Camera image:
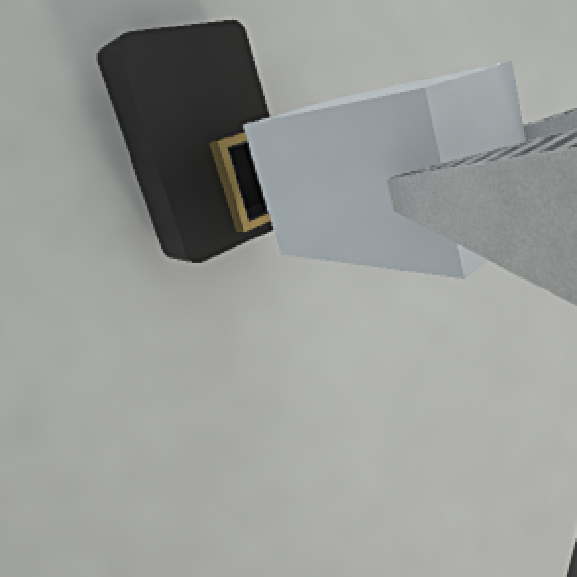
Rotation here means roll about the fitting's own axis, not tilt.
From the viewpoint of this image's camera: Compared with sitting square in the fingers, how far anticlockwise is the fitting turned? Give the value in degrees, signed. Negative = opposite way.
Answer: 1
